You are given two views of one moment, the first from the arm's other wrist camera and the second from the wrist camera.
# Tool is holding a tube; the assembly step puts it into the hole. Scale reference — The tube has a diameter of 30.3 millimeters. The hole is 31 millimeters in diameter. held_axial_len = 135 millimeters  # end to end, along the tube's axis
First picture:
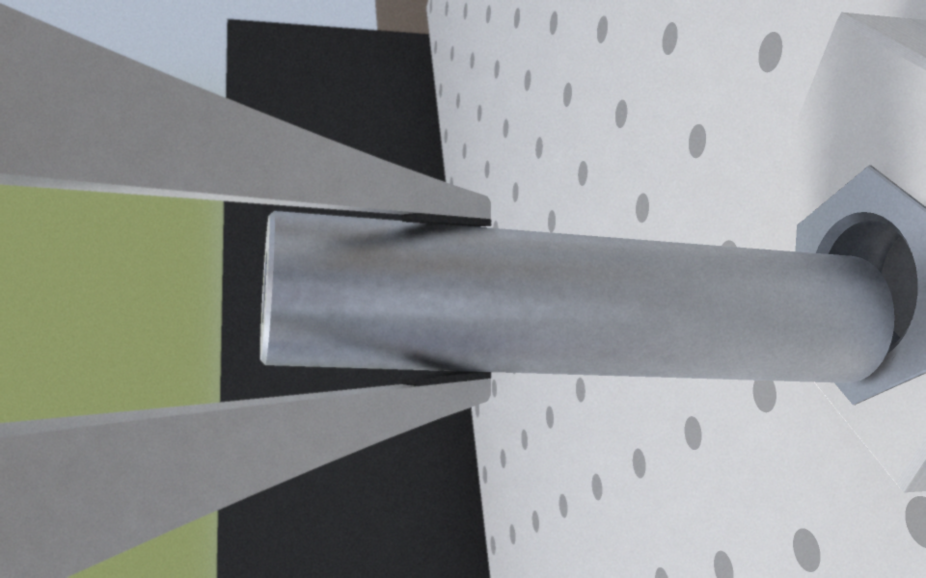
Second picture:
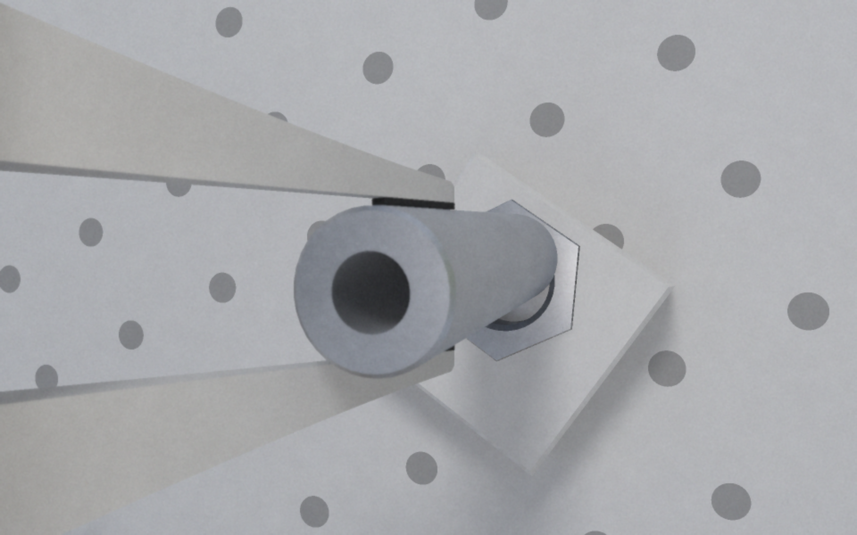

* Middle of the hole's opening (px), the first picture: (859, 286)
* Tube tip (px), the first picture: (845, 319)
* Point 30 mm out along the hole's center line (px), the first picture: (745, 286)
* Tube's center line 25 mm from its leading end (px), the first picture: (753, 314)
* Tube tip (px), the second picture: (513, 258)
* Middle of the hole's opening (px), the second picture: (503, 280)
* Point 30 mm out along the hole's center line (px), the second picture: (486, 282)
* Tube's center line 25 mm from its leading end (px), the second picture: (498, 261)
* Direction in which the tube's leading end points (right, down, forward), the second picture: [0.30, -0.06, 0.95]
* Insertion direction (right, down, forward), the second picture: [0.28, 0.00, 0.96]
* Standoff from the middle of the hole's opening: 1.0 mm
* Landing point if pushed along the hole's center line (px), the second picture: (513, 258)
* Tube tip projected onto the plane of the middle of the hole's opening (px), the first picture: (848, 319)
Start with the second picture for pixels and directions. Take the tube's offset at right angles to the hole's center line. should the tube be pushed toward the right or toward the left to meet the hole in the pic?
toward the left
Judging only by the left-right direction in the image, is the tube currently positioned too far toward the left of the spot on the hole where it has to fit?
No
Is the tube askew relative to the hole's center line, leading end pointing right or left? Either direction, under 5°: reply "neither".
neither
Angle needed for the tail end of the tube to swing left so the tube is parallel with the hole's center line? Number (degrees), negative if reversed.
-1
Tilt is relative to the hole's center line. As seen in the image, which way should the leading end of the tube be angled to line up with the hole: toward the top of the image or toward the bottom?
bottom
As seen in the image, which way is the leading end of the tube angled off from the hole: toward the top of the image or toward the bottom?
top
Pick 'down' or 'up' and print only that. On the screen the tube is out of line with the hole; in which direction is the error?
up
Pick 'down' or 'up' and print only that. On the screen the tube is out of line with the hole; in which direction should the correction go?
down
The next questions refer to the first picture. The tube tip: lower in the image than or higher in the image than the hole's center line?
Lower
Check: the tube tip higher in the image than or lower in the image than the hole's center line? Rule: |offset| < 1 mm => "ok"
Lower
